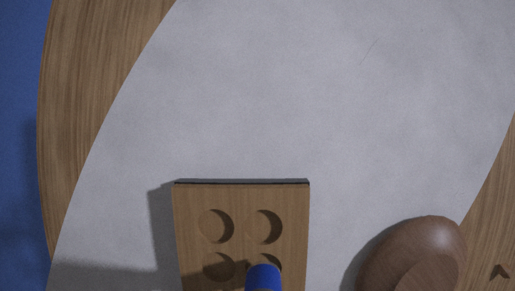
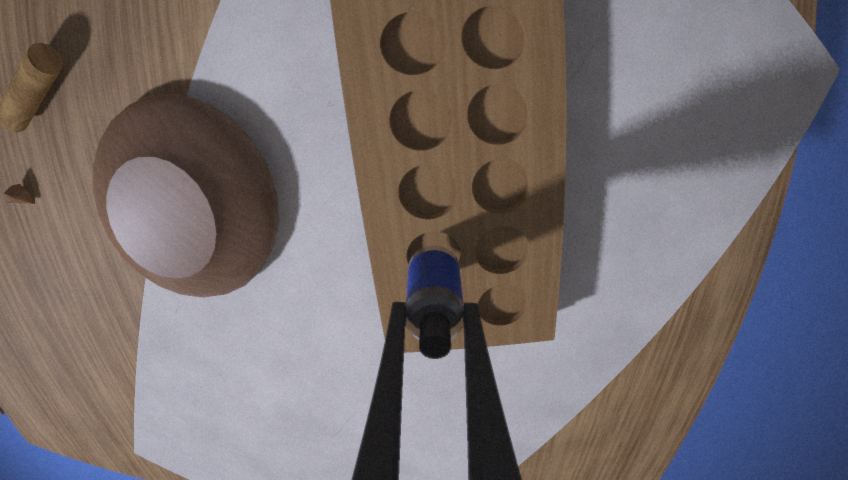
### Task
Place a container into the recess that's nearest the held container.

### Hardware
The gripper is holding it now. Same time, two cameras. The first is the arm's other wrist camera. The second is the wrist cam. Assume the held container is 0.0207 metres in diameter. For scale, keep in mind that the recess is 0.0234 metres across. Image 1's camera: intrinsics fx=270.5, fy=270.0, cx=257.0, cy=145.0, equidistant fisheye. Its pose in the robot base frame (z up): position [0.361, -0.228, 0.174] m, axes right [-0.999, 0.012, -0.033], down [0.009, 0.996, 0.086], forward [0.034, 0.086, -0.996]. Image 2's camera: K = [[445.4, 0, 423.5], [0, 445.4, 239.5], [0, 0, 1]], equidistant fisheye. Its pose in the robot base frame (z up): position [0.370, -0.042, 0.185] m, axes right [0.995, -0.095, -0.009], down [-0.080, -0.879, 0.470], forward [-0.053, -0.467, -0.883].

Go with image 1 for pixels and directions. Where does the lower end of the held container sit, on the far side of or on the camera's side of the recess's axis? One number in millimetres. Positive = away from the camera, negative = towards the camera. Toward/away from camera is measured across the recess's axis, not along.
-0.6
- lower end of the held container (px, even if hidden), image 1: (263, 273)
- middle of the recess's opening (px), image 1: (263, 268)
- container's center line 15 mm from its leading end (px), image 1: (263, 286)
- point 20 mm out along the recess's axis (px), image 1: (262, 286)
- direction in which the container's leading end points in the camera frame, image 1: [0.03, -0.09, 1.00]
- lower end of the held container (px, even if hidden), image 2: (434, 265)
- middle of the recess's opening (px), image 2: (434, 256)
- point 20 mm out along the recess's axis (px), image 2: (434, 282)
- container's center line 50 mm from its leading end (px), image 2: (435, 345)
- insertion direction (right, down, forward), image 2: [0.01, -0.47, 0.88]
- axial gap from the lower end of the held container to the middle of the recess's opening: 6.3 mm
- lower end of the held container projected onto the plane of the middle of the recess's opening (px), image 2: (433, 257)
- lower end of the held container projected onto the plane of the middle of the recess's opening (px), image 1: (263, 268)
